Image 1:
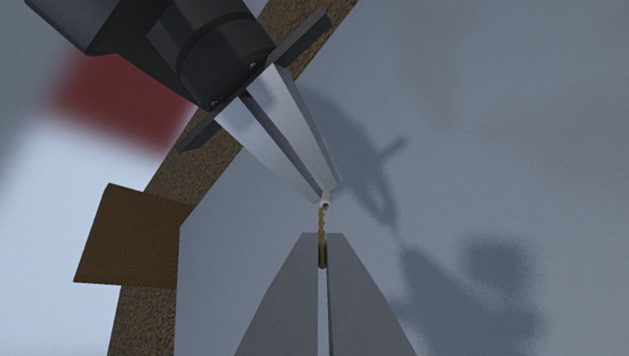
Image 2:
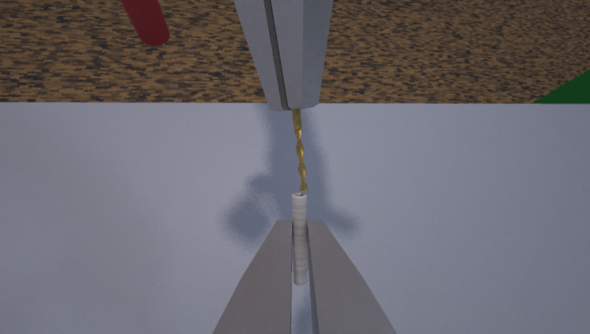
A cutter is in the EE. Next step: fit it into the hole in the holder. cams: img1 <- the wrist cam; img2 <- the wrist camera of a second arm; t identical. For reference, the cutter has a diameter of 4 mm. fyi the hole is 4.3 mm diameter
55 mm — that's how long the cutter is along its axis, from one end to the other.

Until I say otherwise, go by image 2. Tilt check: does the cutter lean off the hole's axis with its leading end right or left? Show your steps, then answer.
Leading end at [303, 190]
30 mm back along its center line: [298, 129]
If it were straight, that would be at [303, 129]
The difference has a component of 5.6 px left
At about 2.1 px/mm, that's 5.6 / 2.1 = 2.7 mm
Its tail end leans asin(2.7 / 30) = 5° that way, so its leading end points right
Final answer: right

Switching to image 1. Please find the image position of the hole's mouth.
[326, 206]

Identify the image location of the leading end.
[321, 208]

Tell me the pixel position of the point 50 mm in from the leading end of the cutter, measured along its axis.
[322, 258]

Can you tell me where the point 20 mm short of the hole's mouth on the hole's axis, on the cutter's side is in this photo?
[323, 223]

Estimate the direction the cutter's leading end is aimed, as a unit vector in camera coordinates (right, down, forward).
[0.02, -0.34, 0.94]

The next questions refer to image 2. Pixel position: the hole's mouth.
[299, 194]

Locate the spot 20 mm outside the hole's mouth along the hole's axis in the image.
[299, 155]

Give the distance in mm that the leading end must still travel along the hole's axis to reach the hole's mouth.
2.9 mm

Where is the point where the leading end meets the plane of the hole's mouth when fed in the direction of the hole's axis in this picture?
[303, 195]

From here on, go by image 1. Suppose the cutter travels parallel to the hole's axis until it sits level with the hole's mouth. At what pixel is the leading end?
[321, 206]
